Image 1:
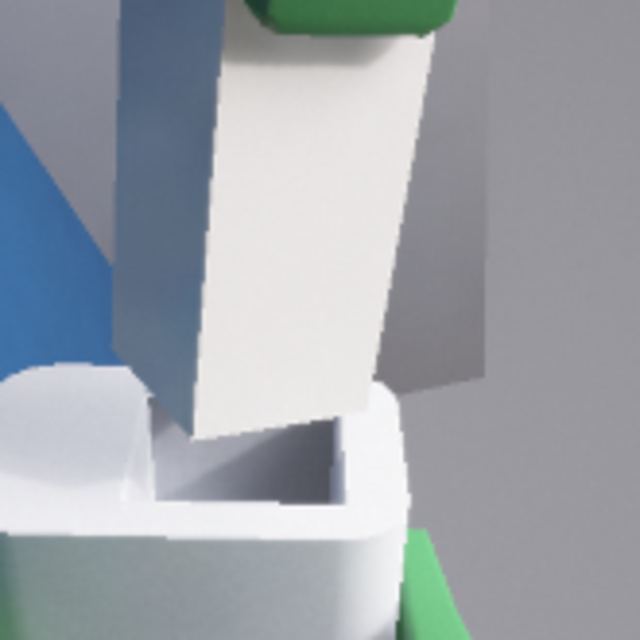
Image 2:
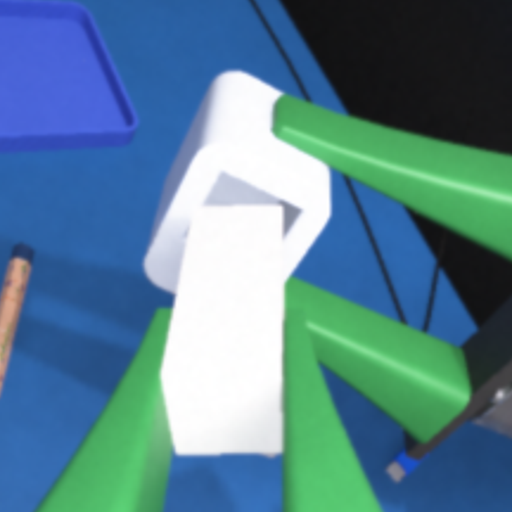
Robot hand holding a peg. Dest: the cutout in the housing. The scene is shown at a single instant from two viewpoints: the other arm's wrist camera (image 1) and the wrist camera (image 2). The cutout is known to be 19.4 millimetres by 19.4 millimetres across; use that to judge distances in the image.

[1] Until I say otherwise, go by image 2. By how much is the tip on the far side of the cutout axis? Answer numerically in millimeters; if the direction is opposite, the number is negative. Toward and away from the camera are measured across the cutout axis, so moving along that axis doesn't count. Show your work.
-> Image 2: tip at (240, 244), cutout at (242, 225)
Image 1: tip at (237, 379), cutout at (238, 443)
Let g be the gap along the axis, d the offset away from image 2's camera, and s the offset to the right in image 2
s ≈ 0.0 mm
In image 2 it looks 4.0 mm out along the axis: 0.58 g + 0.82 d = 4.0
In image 1 it looks 5.9 mm out along the axis: 0.86 g - 0.16 d - 0.49 s = 5.9
Solving: g = 6.9 mm, d = 0.0 mm
Answer: 0.0
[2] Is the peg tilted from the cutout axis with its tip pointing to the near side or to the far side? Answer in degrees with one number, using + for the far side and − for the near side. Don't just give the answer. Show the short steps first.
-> If it were straight, the peg would be seen about 37° from end-on
It's seen about 31° from end-on
Its tail end leans 37 - 31 = 6° to the near side, so its tip points to the far side
Answer: +6
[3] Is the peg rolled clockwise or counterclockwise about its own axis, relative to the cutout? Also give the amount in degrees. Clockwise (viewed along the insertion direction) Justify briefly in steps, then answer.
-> Across its tip, its midline runs from (199, 245) to (282, 244)
Matched to the cutout, that would run from (202, 226) to (277, 262)
So it's rolled about 30° counterclockwise
Answer: Counterclockwise, 30°
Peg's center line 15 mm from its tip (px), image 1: (253, 219)
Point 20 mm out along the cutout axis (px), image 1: (235, 241)
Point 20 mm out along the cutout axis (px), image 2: (236, 285)
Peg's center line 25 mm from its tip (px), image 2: (234, 315)
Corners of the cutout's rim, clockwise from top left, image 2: (220, 170), (303, 211), (262, 273), (184, 239)
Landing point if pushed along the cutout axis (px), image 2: (243, 225)
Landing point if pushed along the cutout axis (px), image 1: (238, 443)
